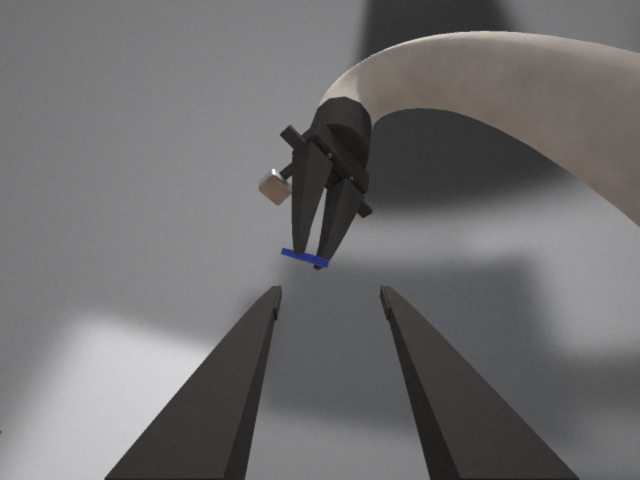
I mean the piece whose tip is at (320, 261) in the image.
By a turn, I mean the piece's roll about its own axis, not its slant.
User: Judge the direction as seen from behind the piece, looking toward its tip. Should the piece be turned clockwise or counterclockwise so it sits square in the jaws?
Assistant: Counterclockwise
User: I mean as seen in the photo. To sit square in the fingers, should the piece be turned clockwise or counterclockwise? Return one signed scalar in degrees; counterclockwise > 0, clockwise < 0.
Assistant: -17
